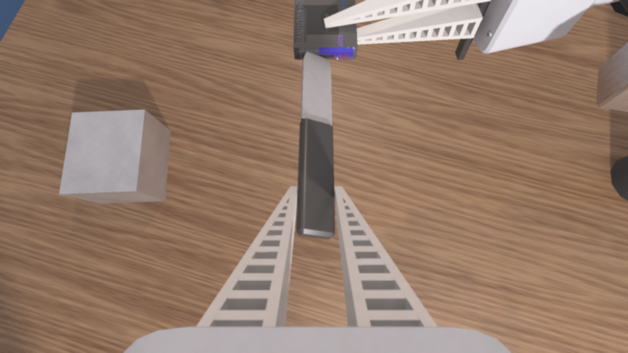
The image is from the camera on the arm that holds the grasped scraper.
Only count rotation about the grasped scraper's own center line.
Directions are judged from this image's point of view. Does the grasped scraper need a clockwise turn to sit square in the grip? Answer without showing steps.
No

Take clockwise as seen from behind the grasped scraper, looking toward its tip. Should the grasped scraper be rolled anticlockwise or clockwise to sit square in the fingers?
Anticlockwise
